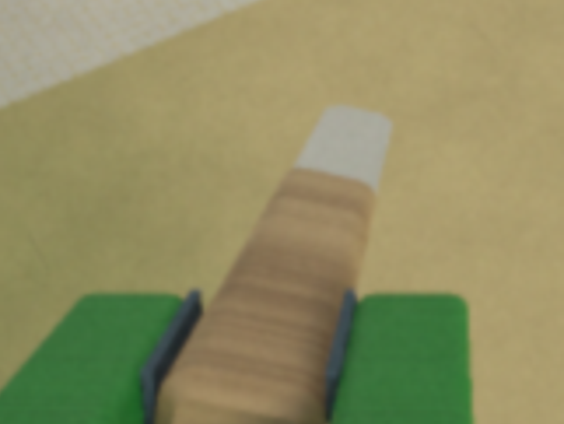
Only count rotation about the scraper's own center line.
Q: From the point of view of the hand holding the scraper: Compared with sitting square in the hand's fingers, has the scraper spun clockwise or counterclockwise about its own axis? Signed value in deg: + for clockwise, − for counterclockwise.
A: 13

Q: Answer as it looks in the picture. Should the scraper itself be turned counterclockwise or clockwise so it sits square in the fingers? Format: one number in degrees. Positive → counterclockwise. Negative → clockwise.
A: 13
